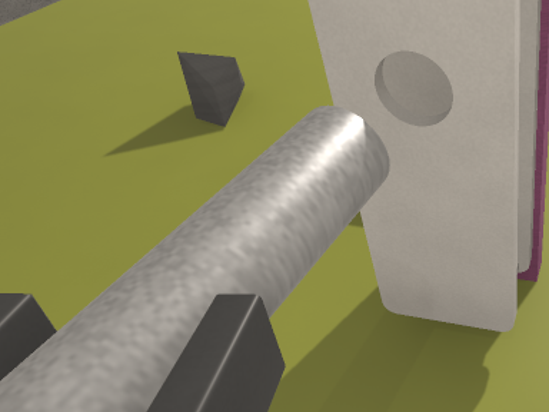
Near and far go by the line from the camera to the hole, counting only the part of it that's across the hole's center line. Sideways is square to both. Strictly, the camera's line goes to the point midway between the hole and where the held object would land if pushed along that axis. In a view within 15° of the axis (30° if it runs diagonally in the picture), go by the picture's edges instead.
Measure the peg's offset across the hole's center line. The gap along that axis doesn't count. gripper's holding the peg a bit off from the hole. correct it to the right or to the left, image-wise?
to the right

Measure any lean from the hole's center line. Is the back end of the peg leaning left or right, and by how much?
Left, 6°

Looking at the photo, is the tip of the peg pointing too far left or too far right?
It's pointing too far right.

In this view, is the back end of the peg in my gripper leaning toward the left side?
Yes

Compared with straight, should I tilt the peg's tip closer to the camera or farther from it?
Farther from the camera.
